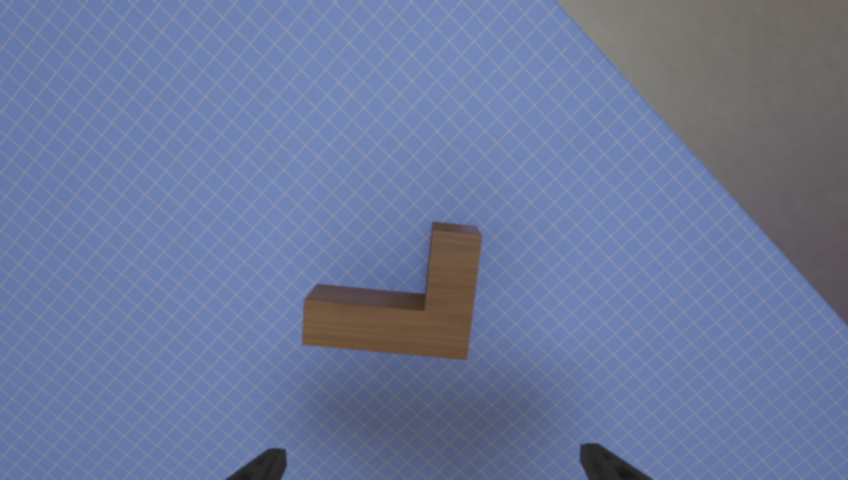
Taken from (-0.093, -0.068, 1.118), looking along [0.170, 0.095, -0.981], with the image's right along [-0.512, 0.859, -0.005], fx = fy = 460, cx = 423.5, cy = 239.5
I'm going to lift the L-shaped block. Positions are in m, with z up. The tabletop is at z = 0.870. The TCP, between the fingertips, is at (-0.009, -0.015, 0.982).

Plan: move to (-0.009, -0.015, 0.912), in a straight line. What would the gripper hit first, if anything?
Nothing
